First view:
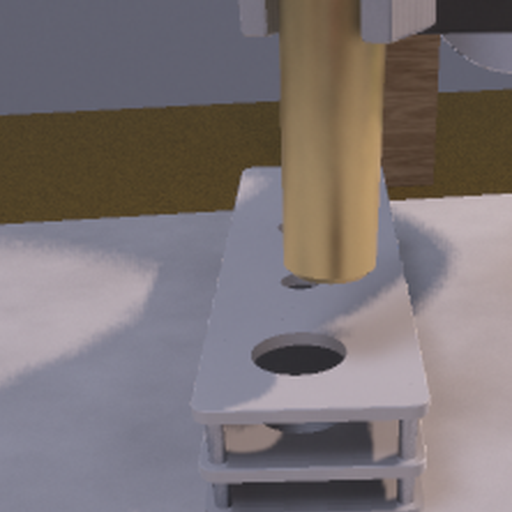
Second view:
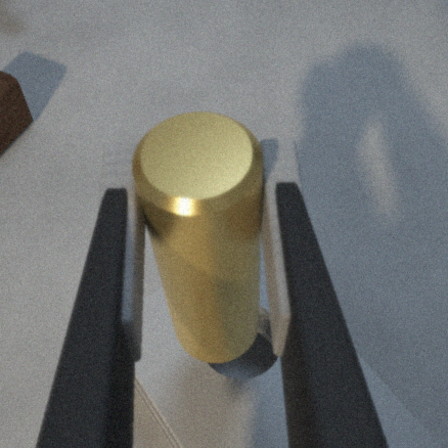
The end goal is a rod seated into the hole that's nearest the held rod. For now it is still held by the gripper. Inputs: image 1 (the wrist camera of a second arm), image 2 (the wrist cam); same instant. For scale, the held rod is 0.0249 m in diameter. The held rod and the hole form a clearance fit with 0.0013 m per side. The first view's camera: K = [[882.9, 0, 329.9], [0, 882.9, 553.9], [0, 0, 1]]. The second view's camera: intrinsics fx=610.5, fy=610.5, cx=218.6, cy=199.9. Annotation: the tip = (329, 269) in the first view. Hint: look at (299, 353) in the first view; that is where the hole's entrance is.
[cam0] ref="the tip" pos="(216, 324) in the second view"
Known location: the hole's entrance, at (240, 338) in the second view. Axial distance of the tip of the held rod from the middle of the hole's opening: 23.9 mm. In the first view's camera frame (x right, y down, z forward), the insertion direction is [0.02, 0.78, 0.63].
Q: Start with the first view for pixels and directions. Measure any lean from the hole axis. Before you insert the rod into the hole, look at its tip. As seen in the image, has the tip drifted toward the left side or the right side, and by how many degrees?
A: The left side, 2 degrees
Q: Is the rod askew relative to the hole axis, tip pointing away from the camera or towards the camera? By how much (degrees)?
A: 0°
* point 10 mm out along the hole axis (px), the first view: (297, 320)
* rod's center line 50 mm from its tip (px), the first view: (332, 59)
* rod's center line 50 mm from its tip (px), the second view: (206, 237)
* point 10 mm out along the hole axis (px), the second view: (241, 326)
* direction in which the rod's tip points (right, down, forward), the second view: [0.04, 0.57, 0.82]
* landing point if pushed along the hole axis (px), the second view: (218, 355)
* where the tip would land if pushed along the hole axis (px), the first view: (331, 351)
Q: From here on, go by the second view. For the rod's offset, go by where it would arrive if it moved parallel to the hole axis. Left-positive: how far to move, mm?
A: -7.4 mm
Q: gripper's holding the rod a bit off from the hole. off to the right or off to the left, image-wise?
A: to the left
